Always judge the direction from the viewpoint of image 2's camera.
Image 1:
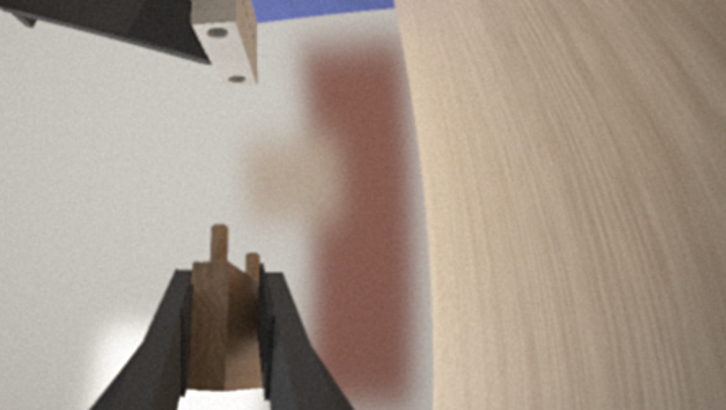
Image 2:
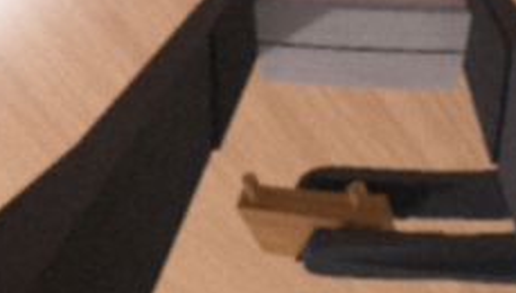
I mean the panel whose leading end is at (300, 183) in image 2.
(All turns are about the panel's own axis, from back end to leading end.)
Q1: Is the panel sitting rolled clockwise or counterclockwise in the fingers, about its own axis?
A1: Clockwise

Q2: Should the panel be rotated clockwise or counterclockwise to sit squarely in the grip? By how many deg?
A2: Counterclockwise, 19°
